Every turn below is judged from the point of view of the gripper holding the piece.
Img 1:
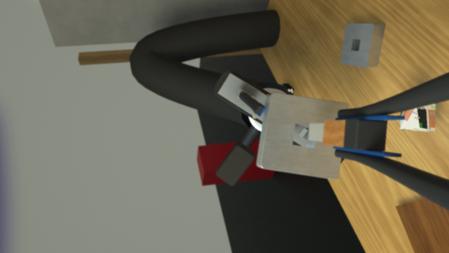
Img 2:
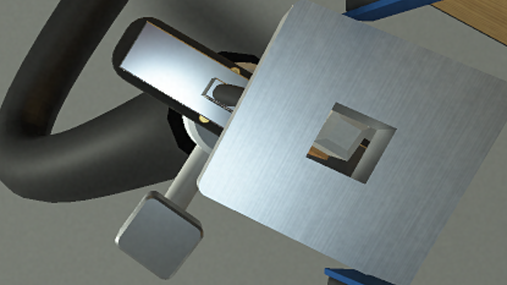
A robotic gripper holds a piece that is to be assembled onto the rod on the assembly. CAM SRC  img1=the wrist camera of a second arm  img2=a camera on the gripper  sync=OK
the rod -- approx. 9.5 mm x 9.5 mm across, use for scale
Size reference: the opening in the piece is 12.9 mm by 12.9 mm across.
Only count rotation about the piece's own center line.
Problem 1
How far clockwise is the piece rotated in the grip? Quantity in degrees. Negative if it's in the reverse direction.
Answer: 24
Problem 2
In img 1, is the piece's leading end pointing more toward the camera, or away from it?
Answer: toward
